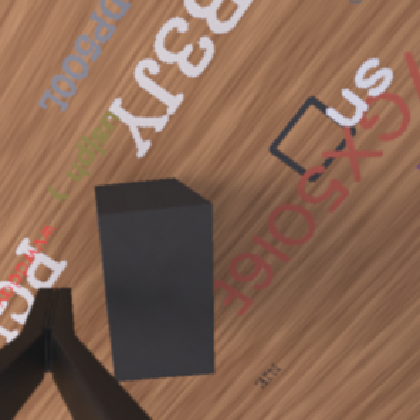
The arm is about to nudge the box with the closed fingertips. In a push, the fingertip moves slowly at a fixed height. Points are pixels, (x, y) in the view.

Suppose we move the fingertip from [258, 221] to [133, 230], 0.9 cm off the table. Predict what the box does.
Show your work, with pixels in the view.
In the view, it goes mostly left.
The center of mass is at [147, 269]. Projected to the push's height, it's at [141, 254].
The push's line passes above the center of mass.
Pushing left, above the center of mass, turns it counterclockwise.
Answer: It slides, and turns counterclockwise by about 40° (seen from above).
